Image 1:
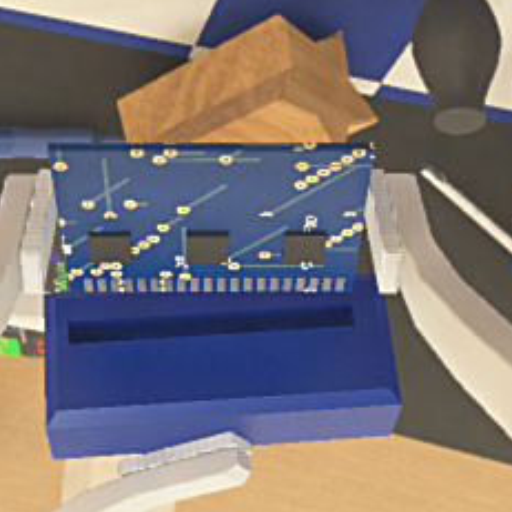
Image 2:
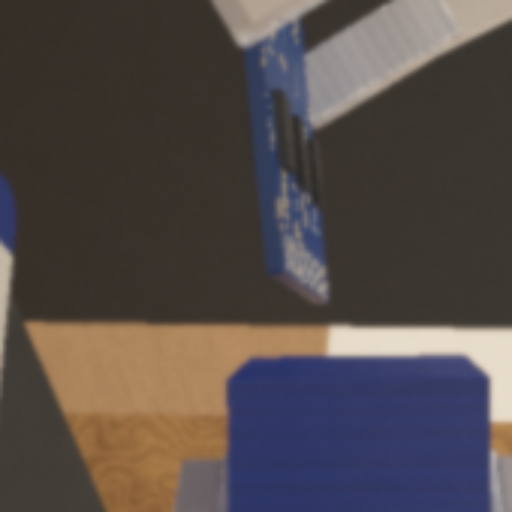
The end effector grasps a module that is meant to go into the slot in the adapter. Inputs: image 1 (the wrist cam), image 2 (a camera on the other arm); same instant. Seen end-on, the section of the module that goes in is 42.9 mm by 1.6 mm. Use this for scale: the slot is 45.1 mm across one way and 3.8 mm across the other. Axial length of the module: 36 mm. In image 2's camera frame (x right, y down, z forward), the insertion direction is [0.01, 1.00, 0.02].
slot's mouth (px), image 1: (212, 323)
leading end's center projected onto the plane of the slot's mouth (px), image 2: (302, 369)

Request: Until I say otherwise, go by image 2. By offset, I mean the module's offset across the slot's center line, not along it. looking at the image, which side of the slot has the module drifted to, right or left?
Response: left
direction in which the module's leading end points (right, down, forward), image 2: [0.10, 0.99, 0.04]
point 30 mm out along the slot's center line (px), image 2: (322, 70)
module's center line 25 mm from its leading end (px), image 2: (276, 41)
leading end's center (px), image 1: (211, 287)
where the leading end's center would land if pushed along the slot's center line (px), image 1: (210, 310)
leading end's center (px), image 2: (301, 290)
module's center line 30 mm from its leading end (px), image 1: (211, 171)

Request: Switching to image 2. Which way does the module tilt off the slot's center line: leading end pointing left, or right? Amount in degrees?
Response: right, 5.1°

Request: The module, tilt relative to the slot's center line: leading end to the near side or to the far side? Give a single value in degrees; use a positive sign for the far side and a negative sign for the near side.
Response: 0.7
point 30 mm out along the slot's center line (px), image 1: (216, 232)

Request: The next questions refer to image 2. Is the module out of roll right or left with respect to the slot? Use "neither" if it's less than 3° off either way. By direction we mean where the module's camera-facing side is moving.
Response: left

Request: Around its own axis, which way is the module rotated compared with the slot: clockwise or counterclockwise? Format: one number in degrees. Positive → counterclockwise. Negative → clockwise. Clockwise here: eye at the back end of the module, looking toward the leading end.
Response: -4.4
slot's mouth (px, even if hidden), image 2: (325, 369)
